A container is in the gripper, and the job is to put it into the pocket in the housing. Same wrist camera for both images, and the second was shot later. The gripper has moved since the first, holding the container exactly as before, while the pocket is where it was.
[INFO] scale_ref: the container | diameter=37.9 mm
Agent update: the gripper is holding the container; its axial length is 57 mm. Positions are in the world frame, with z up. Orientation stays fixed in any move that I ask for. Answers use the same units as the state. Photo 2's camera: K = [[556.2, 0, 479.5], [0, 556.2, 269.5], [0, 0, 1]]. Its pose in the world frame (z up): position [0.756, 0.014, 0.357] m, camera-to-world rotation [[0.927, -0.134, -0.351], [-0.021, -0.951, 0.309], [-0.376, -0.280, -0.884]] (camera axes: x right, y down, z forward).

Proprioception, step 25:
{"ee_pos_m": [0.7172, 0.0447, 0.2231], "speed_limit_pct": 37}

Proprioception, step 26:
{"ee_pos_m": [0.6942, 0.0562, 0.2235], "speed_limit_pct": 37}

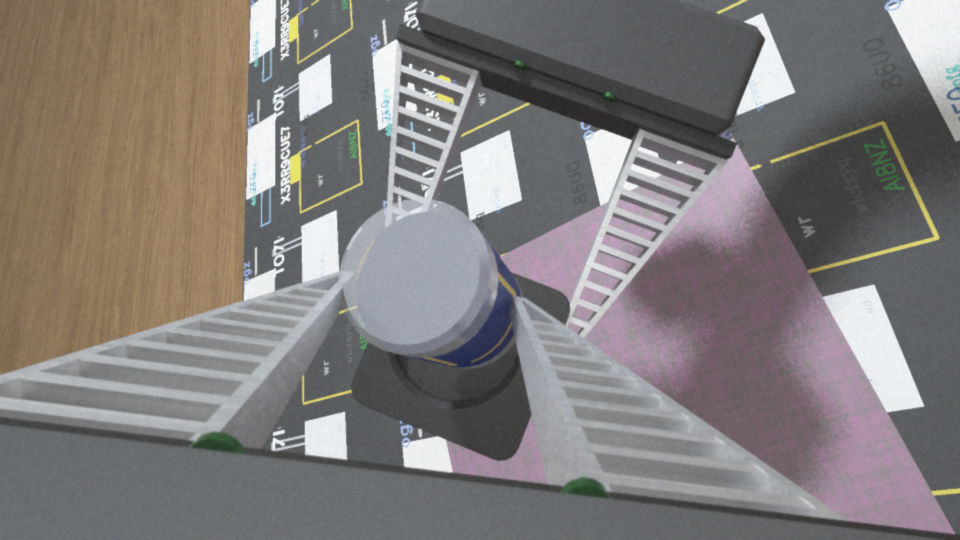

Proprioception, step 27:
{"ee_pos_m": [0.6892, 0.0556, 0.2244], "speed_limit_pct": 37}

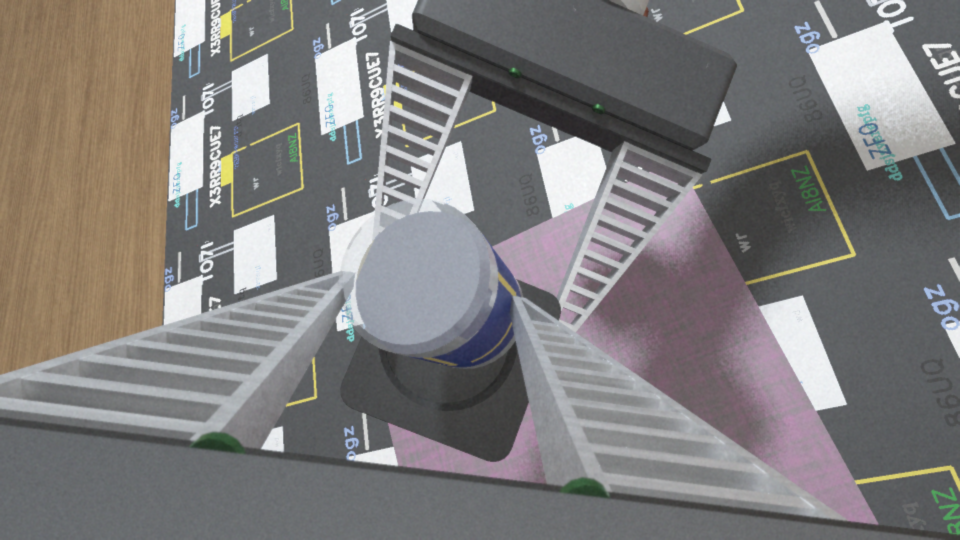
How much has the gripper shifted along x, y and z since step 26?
[-0.0050, -0.0006, 0.0009]

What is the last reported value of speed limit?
37%
